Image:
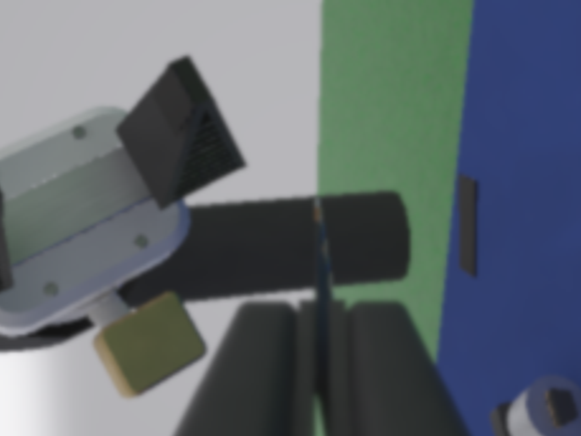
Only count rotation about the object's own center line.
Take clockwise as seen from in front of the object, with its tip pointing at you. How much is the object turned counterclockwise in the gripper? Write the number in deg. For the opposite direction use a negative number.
-8
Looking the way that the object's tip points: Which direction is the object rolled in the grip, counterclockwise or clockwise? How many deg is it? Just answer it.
8° counterclockwise
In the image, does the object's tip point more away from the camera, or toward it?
Away
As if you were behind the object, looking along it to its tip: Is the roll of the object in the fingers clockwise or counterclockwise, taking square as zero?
Counterclockwise
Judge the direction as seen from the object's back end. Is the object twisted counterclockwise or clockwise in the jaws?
Counterclockwise
